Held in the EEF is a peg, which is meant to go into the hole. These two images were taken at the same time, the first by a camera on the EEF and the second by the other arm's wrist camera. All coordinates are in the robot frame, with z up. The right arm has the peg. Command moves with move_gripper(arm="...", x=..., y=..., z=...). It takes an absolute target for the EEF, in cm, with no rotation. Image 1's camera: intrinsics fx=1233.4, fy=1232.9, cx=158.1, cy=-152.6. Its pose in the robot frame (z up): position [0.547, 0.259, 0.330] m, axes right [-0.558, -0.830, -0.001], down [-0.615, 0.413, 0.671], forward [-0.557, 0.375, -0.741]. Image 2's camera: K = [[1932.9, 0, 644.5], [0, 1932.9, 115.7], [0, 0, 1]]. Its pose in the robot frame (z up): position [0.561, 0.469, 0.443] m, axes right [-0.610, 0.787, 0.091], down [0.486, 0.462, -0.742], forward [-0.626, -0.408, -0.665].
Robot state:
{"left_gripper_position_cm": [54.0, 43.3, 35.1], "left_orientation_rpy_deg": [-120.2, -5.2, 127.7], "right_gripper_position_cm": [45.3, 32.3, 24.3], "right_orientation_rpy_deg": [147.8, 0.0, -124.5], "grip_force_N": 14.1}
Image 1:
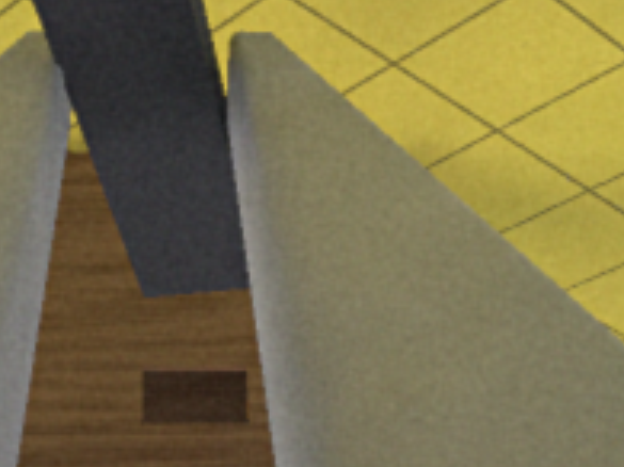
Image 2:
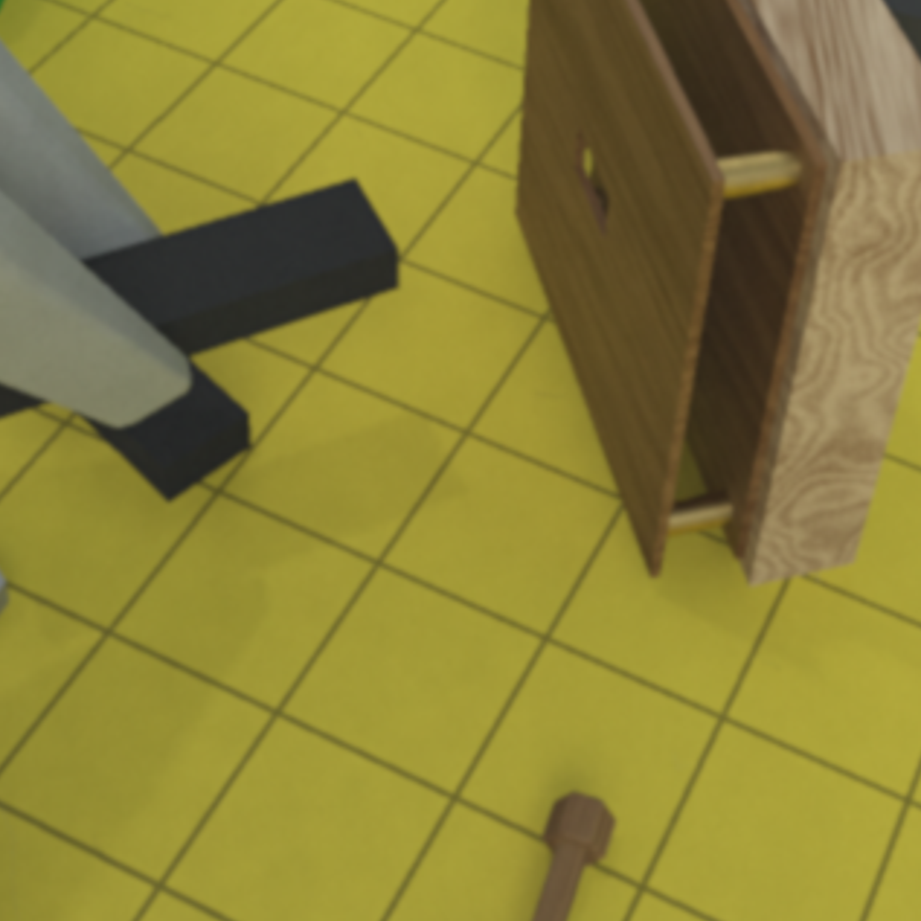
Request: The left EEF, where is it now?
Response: [54.0, 43.3, 35.1]
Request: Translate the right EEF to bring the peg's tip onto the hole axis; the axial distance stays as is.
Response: move_gripper(arm="right", x=45.3, y=32.3, z=24.6)
